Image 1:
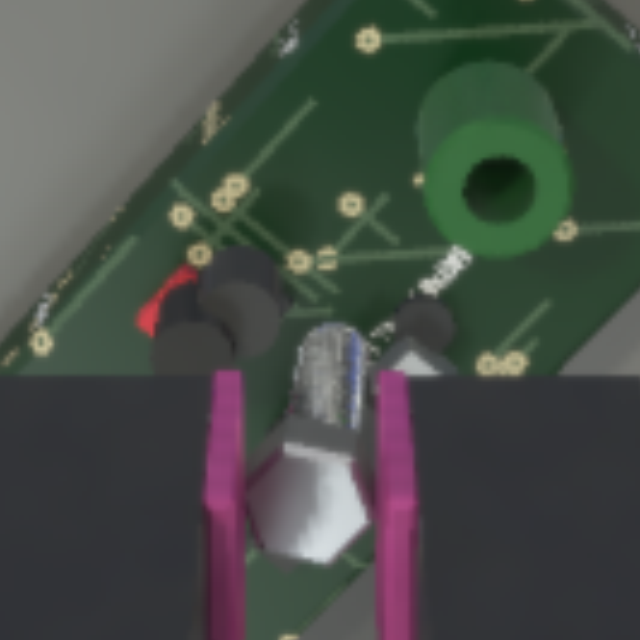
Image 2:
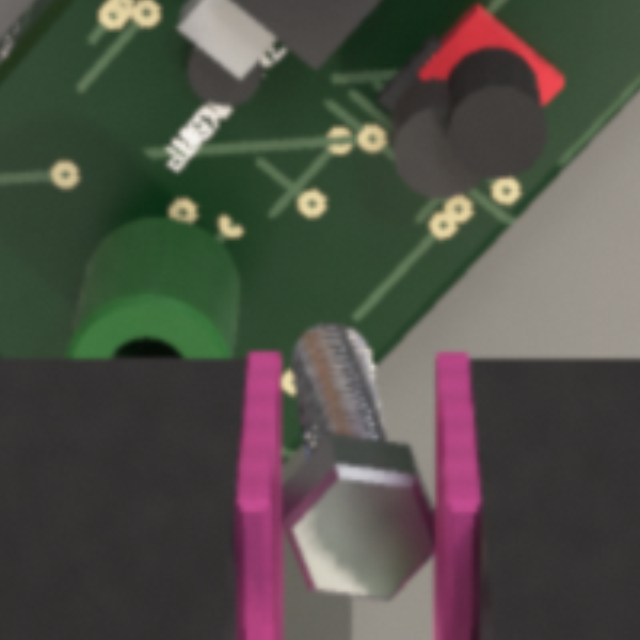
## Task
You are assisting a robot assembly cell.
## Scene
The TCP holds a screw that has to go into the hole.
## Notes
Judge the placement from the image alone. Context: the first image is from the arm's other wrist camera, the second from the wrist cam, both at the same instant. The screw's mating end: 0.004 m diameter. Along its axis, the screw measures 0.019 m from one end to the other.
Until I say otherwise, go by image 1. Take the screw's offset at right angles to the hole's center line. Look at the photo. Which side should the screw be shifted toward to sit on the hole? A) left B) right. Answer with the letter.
B
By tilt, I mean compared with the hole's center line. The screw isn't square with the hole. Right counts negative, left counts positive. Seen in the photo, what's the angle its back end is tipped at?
5°
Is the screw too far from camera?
Yes
